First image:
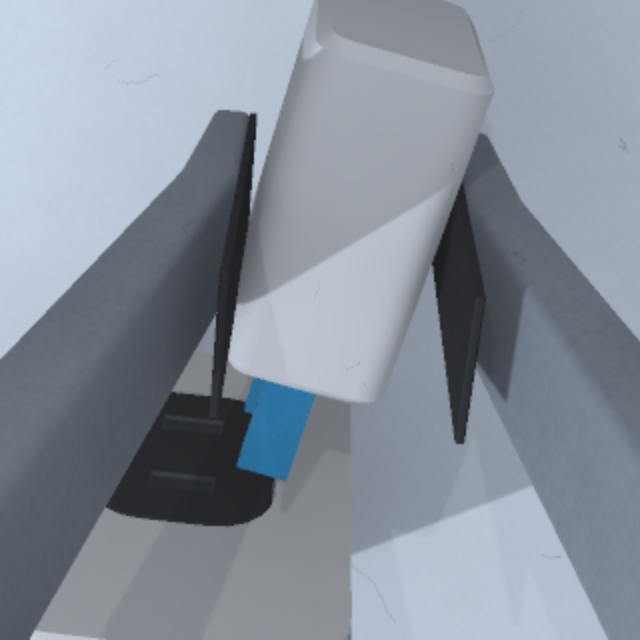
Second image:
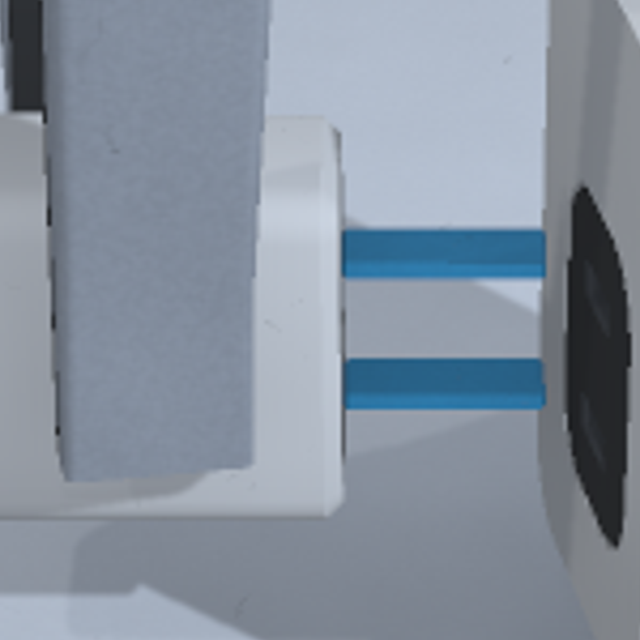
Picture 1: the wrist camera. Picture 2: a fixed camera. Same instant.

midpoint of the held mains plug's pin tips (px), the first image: (264,443)
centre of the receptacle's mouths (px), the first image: (187,452)
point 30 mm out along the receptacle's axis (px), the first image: (201,240)
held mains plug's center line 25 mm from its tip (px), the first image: (320,274)
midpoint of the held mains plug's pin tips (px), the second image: (545,319)
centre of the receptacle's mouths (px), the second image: (595,367)
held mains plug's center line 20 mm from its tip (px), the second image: (309,318)
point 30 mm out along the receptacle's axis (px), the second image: (239,397)
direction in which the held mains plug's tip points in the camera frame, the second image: [1.00, 0.00, 0.08]
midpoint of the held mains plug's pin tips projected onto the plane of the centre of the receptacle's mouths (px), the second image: (570,317)
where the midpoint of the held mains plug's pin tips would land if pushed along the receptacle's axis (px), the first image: (262,457)
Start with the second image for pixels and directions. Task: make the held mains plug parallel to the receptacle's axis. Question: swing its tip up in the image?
yes
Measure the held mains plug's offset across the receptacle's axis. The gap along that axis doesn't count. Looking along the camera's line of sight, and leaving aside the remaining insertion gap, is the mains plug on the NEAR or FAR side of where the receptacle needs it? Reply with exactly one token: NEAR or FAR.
FAR
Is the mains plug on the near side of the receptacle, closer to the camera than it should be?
No
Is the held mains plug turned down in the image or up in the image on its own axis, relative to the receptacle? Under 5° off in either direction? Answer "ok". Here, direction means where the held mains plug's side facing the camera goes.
ok
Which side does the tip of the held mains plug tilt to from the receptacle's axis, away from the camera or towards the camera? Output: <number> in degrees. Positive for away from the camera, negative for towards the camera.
-10.3
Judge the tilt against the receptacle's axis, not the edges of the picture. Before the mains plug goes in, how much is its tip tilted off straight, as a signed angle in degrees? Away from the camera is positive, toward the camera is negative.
-10.3°
